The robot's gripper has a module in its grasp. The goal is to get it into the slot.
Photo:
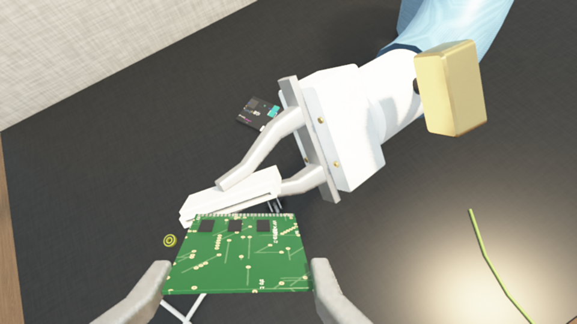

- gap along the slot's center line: 8.0 mm

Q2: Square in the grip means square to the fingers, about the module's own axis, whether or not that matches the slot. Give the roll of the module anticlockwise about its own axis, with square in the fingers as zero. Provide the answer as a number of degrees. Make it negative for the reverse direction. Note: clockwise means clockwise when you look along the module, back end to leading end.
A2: -2
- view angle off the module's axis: 24°
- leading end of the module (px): [245, 214]

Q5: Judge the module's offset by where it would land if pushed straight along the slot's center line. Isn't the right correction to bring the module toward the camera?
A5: No

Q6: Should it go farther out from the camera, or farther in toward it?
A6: Farther out from the camera, 4.4 mm.

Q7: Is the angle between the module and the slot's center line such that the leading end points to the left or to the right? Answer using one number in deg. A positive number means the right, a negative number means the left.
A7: -3

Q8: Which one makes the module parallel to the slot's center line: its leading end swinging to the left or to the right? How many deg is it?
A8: right, 3°

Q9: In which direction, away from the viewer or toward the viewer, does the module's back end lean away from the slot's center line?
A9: toward

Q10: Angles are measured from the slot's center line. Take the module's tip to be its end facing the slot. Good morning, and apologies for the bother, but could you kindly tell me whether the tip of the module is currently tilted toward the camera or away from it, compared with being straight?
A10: Away
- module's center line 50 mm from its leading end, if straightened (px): [230, 278]
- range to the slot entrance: 19.1 cm
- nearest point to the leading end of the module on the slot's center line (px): [224, 216]
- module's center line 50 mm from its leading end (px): [241, 266]
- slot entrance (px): [227, 208]
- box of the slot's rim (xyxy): [185, 192, 270, 224]
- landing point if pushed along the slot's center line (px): [247, 207]
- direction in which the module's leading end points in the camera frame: [-0.09, -0.26, 0.96]

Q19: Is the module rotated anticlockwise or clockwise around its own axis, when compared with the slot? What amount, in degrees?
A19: clockwise, 24°

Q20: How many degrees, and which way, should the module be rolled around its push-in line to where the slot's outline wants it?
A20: 24° counterclockwise.
